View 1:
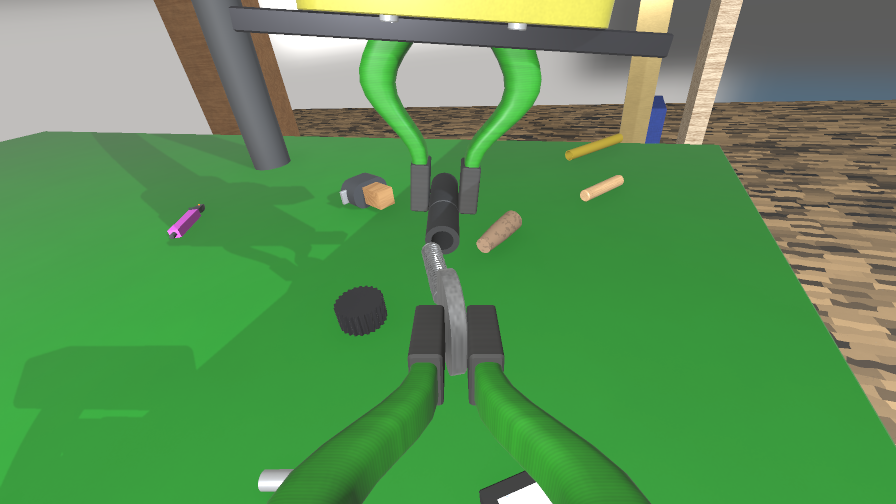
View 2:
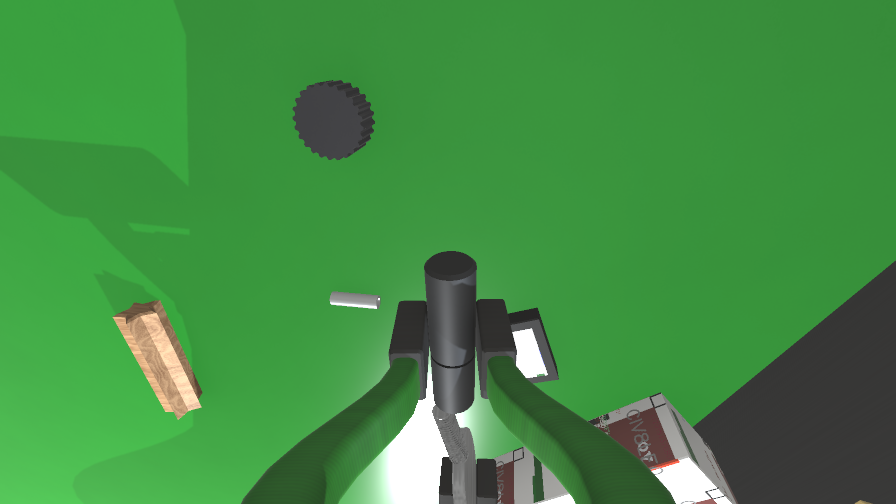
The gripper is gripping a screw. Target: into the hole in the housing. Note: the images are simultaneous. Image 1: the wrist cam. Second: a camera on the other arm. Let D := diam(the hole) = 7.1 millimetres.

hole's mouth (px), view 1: (442, 240)
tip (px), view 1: (430, 250)
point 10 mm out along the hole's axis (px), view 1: (441, 259)
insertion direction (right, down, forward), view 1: [0.01, -0.58, 0.81]
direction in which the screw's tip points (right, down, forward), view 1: [-0.19, -0.56, 0.81]
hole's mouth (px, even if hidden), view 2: (453, 395)
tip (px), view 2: (442, 409)
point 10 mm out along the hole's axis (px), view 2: (454, 419)
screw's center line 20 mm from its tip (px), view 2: (457, 451)
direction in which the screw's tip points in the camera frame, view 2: [-0.23, -0.85, -0.48]
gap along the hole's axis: 5.5 mm
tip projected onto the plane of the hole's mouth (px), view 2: (441, 396)
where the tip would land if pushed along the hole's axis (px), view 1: (431, 240)
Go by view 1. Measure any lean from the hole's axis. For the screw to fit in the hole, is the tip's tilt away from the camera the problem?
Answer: Yes
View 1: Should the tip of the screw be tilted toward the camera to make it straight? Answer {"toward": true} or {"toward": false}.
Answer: {"toward": true}
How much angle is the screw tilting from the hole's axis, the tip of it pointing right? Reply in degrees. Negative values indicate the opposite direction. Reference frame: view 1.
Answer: -12
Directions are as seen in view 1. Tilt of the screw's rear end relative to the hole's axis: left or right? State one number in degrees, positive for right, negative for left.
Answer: 12
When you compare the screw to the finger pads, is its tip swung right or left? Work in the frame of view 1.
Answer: left
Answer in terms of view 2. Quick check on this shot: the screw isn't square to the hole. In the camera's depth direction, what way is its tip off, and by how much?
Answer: Away from the camera, 2°
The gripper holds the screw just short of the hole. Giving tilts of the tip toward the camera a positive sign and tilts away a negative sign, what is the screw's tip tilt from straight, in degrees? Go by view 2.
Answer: -2°
